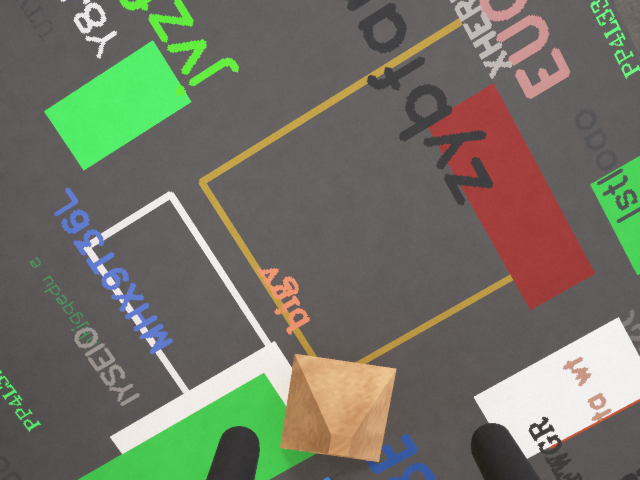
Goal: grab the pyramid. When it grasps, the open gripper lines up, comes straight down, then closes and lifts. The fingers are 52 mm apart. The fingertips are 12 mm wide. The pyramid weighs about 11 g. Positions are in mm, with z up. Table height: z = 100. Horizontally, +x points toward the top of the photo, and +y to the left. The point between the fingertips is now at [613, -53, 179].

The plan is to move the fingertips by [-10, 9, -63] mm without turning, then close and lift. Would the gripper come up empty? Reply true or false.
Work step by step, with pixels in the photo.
Open fingertips: [254, 378] and [398, 376]
Their height above the table: 16 mm
Way in: clear.
Between the pads: nothing. They close 2 mm to the side of it.
Answer: true

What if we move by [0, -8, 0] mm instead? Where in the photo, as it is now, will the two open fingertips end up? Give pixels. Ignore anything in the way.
[290, 446] and [501, 444]

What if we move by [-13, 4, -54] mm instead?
[266, 396] and [416, 394]
